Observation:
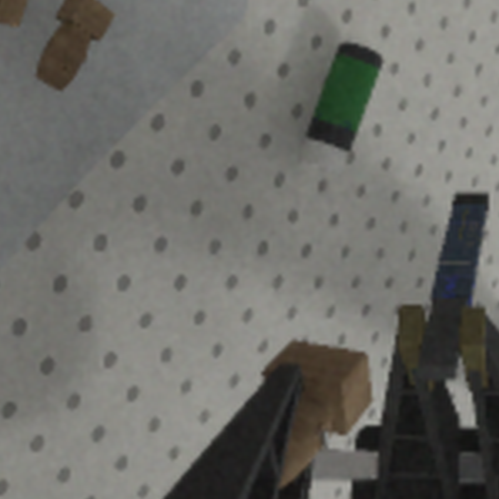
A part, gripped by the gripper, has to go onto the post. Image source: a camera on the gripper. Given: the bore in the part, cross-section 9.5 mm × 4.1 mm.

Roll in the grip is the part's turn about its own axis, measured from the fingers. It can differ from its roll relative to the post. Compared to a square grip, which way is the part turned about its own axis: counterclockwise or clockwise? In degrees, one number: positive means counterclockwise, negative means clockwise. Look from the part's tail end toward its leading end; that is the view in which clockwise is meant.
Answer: 0

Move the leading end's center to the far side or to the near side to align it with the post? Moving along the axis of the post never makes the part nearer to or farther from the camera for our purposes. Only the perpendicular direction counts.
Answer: Far side

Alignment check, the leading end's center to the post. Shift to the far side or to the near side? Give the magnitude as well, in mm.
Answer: 10.8 mm to the far side

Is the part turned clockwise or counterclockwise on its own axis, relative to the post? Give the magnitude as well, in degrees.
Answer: 0 degrees

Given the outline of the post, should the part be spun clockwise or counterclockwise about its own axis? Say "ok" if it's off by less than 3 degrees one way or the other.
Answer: ok

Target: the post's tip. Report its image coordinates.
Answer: (436, 373)

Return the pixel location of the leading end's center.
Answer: (332, 370)

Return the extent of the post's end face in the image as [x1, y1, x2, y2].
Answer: [417, 366, 455, 379]

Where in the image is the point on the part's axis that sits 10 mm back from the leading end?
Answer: (308, 397)

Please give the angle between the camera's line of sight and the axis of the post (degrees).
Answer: 35

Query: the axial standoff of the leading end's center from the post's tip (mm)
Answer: 24.4

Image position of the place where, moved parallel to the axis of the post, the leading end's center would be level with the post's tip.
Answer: (354, 309)

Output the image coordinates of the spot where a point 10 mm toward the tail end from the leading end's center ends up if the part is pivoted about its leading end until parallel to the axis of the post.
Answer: (321, 399)

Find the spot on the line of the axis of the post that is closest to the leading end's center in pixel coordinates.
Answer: (423, 439)

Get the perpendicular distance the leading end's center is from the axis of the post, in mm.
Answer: 24.2
